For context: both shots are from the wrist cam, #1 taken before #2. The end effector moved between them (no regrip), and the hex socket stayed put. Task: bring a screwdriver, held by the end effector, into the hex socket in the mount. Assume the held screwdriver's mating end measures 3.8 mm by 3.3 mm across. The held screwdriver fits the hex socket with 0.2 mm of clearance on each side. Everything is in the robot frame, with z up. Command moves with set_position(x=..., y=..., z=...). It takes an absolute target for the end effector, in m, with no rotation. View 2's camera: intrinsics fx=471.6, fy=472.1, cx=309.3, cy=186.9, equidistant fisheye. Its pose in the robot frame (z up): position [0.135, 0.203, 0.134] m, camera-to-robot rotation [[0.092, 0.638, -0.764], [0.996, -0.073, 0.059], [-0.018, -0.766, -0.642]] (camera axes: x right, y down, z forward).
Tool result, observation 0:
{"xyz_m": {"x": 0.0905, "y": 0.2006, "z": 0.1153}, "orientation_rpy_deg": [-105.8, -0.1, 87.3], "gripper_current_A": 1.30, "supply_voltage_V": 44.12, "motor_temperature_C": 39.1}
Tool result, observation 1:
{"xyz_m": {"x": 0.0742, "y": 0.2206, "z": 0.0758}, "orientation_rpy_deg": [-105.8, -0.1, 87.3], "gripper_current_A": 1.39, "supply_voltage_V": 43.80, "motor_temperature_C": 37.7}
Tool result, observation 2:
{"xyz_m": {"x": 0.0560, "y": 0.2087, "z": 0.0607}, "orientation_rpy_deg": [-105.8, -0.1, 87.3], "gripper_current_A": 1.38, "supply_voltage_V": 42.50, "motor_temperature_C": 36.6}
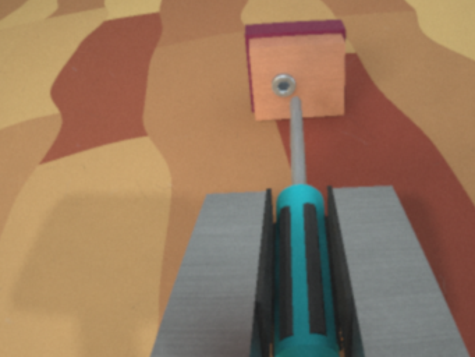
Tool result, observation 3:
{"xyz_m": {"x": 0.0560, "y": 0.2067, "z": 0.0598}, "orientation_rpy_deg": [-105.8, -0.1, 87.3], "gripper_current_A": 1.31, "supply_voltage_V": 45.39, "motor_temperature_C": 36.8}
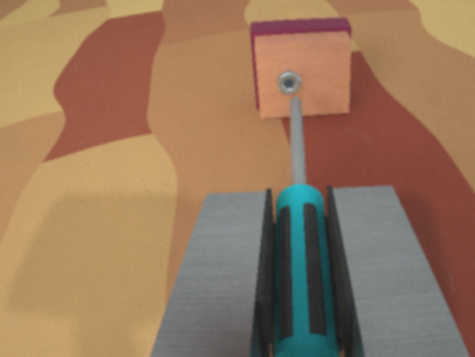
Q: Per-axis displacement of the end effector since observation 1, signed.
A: {"x": -0.0182, "y": -0.0139, "z": -0.0160}

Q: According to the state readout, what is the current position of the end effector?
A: {"x": 0.0560, "y": 0.2067, "z": 0.0598}
